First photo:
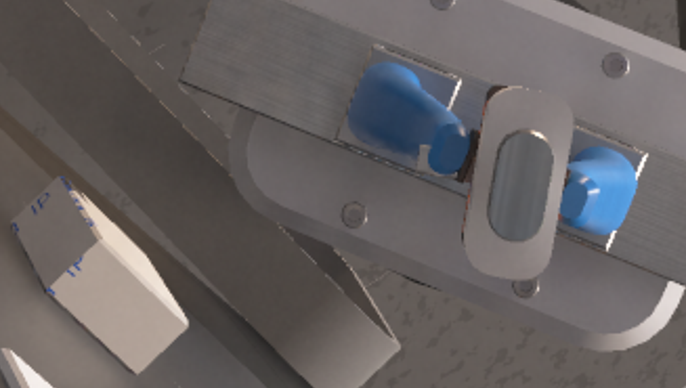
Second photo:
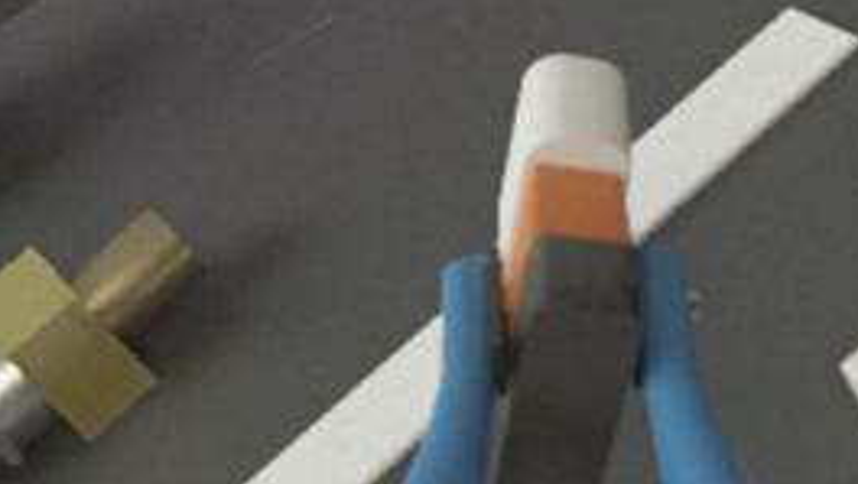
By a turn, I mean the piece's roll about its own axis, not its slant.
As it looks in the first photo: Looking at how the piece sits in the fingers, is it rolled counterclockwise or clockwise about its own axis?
counterclockwise
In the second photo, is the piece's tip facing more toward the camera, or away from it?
away
